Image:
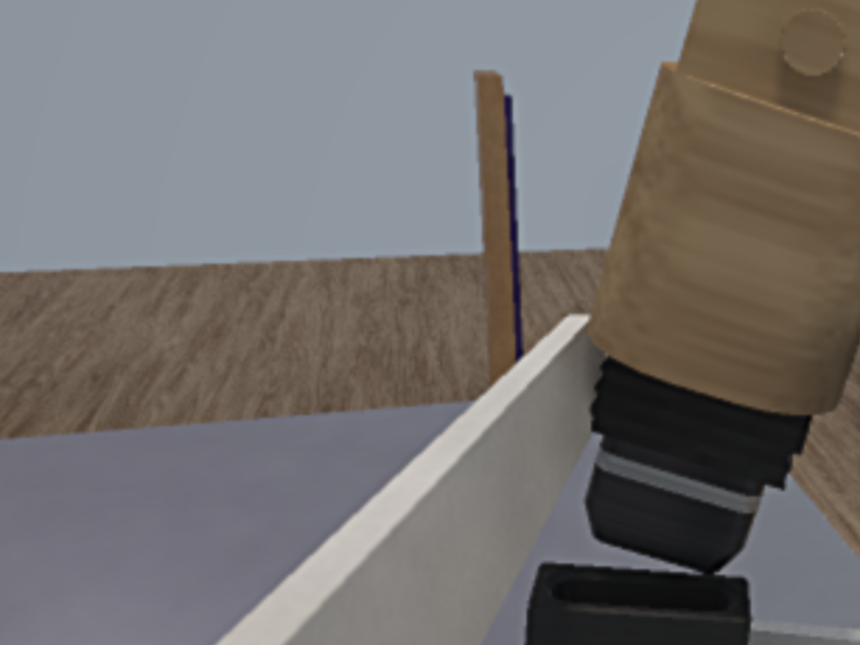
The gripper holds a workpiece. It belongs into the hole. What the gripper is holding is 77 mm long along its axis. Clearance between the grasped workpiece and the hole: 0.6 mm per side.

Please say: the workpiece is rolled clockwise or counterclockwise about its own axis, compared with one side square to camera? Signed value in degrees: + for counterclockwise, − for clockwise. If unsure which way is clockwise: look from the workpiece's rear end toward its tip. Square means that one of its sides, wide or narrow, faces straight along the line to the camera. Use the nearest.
-1
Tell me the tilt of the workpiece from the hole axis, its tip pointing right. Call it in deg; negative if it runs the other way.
-10
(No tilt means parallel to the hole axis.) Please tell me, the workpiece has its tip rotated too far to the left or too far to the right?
Too far to the left.
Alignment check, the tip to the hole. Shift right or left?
left
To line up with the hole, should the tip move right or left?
left
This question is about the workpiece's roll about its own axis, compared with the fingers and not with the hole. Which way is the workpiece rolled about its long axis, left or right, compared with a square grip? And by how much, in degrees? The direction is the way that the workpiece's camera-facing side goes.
0°
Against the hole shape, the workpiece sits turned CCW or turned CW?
CW
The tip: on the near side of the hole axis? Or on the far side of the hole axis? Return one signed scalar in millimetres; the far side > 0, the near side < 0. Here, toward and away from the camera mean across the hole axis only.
4
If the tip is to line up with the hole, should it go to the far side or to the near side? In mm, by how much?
near side, 4 mm
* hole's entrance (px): x=643, y=589
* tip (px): x=656, y=550
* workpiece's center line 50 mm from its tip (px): x=772, y=178
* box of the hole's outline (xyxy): [552, 571, 731, 607]
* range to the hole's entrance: 15.4 cm
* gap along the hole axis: 4 mm
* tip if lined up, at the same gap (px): x=646, y=562
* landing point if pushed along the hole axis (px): x=653, y=577
